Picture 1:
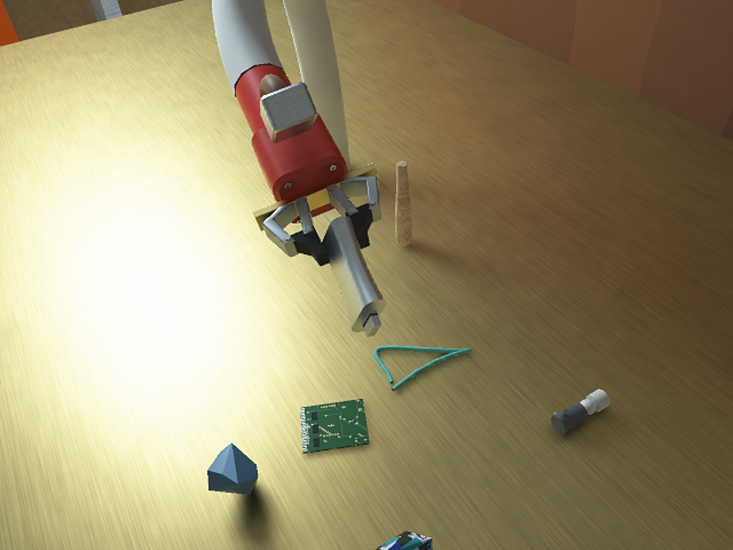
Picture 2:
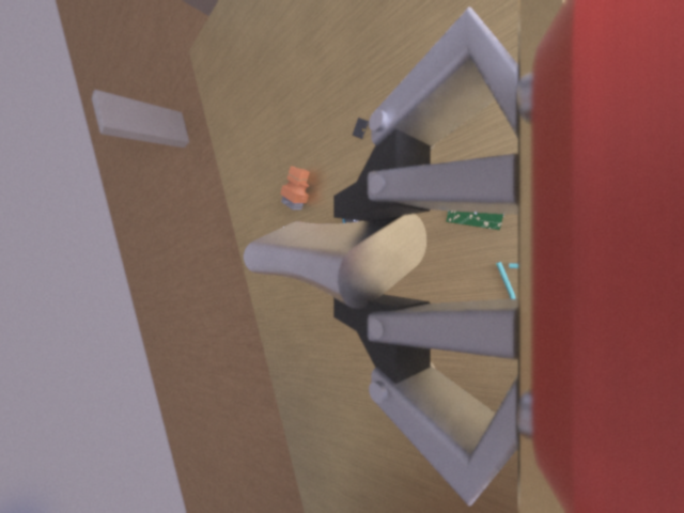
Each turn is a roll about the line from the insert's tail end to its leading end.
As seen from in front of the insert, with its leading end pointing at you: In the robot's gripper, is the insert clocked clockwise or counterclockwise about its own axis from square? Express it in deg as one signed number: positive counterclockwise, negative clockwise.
-27

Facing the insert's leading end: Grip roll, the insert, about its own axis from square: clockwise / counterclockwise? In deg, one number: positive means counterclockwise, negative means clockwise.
-27
